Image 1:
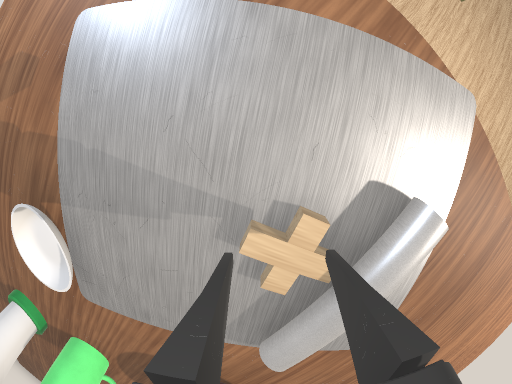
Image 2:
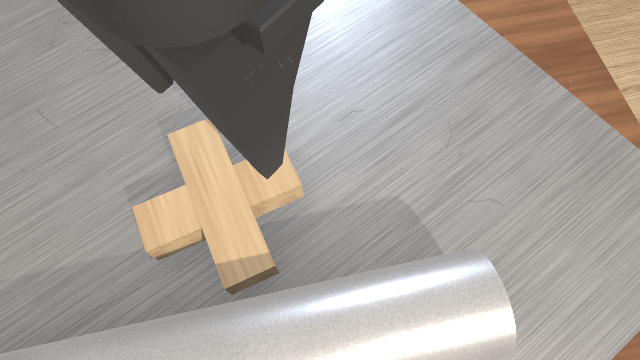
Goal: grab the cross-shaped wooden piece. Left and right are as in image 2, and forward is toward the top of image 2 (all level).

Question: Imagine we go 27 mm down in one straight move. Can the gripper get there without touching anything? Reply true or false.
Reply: false
